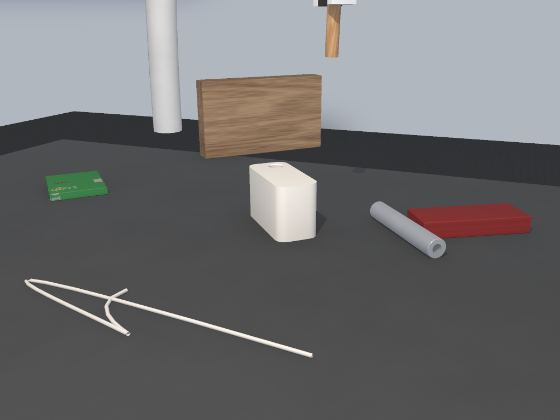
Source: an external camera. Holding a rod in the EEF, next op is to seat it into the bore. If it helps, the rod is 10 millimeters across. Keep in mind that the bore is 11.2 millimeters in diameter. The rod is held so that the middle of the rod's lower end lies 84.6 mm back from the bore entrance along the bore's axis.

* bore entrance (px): x=276, y=165
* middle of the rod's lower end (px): x=331, y=56
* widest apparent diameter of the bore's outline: 14 px
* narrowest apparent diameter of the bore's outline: 3 px
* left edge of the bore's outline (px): x=269, y=165
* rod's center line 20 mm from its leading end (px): x=332, y=28
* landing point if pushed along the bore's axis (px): x=329, y=166
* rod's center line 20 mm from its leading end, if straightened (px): x=332, y=28
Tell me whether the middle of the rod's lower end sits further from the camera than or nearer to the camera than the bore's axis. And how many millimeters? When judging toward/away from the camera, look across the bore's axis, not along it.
Hard to tell from this view: somewhere between 5.0 mm nearer and 8.0 mm further. A closer look or another angle would help.
